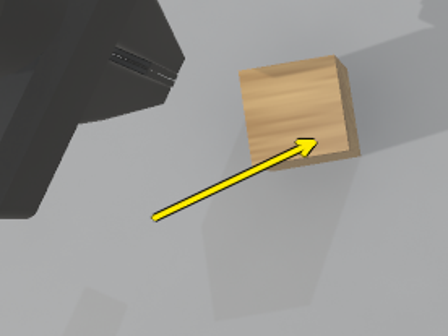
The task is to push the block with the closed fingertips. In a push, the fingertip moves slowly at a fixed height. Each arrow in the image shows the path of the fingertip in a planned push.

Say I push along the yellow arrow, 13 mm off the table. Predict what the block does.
It slides, and turns counterclockwise by about 50° (seen from above).
